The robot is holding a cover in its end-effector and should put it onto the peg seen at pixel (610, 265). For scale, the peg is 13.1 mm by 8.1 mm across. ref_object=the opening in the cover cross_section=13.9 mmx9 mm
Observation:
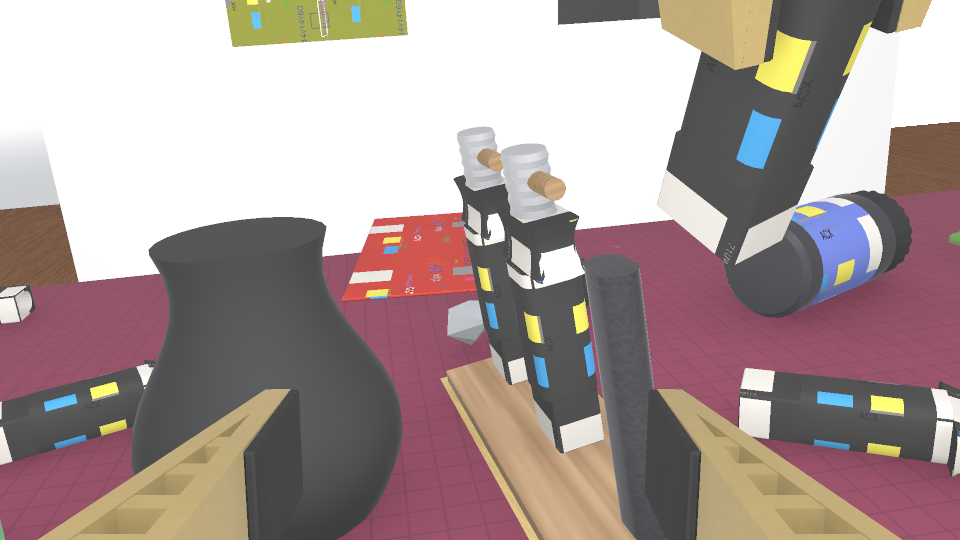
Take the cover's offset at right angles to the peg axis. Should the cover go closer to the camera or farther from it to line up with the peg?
Farther
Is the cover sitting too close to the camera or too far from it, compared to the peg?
Too close
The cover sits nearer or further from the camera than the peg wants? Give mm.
Nearer, 9.0 mm.
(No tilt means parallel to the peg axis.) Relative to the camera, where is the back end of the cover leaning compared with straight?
Toward the camera
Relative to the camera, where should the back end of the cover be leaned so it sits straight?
Away from the camera
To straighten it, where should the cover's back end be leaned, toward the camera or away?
It should be leaned away from the camera.
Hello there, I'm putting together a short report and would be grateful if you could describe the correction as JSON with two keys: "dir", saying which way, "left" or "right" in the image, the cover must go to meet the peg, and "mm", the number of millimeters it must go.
{"dir": "left", "mm": 18.9}
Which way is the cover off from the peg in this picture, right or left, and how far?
Right, 18.9 mm
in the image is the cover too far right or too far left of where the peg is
too far right
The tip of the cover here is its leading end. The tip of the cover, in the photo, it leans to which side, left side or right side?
left
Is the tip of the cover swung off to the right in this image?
No.
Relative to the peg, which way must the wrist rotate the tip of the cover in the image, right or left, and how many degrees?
Right, 16 degrees
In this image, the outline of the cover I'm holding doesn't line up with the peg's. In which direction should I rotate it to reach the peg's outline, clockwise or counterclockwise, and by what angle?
Clockwise, 14°.
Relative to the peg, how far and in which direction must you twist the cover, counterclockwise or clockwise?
Twist it 14° clockwise.
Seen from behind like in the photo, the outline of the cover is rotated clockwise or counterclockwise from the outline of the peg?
counterclockwise
